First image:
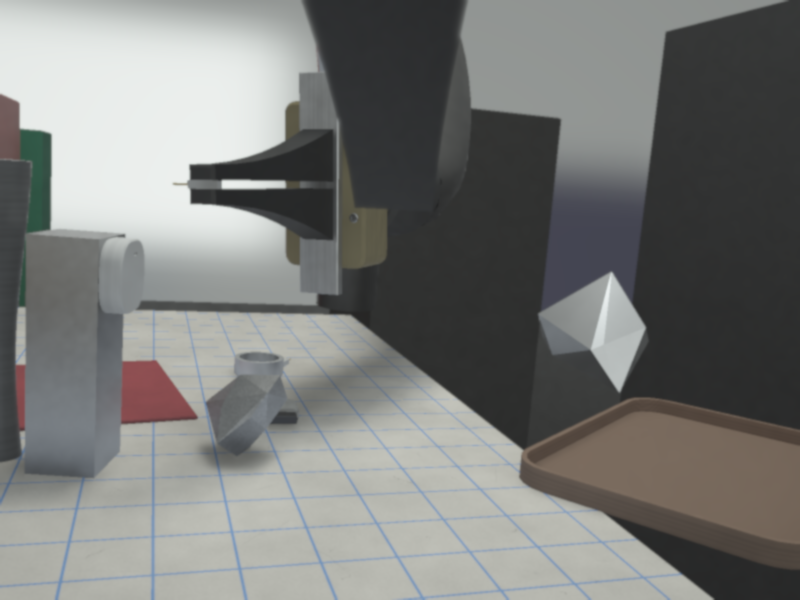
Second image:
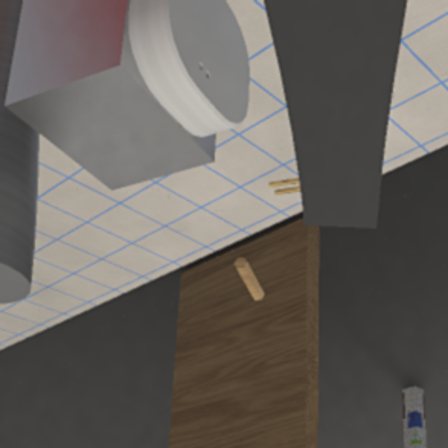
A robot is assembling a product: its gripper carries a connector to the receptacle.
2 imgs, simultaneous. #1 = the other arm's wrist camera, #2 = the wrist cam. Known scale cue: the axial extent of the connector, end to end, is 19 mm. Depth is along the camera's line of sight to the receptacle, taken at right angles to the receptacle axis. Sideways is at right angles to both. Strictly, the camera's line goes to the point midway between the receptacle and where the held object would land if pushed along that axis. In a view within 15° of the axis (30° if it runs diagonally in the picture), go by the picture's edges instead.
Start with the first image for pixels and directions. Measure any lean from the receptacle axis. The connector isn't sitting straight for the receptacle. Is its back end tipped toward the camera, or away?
Toward
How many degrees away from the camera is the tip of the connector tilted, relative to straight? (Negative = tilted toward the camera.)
4°
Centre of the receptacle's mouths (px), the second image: (204, 70)
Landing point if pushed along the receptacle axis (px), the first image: (136, 181)
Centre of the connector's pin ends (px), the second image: (272, 188)
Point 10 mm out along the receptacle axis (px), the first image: (159, 255)
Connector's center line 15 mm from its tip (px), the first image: (209, 184)
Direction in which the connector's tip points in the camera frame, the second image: [-0.94, 0.06, 0.33]
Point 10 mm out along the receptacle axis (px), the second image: (247, 55)
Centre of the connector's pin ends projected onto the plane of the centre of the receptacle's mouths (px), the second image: (201, 206)
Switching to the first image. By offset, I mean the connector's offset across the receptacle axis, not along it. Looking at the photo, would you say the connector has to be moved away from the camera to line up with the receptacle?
Yes
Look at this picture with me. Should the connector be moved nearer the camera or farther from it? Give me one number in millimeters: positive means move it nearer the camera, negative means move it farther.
-4 mm
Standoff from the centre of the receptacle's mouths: 15 mm
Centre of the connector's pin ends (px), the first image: (173, 183)
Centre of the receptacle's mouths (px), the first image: (136, 253)
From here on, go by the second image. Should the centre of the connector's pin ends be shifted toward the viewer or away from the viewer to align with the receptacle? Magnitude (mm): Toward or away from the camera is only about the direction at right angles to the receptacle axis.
Away, 19 mm
